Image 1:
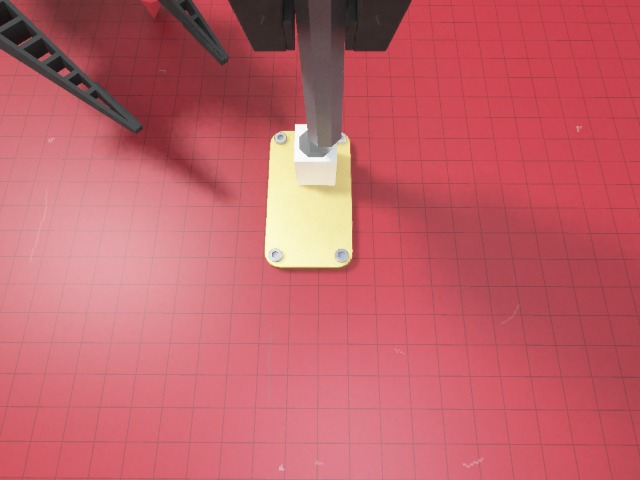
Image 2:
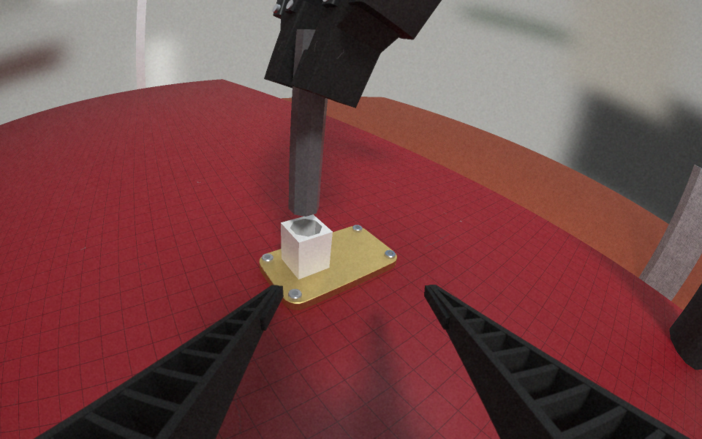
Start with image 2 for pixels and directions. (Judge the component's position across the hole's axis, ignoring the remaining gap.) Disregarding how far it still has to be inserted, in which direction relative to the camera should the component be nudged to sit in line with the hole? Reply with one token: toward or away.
toward

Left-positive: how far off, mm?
1.6 mm

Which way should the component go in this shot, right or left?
It should go right.

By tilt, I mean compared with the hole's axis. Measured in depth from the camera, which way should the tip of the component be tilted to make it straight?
Toward the camera

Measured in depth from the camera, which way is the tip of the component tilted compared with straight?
Away from the camera
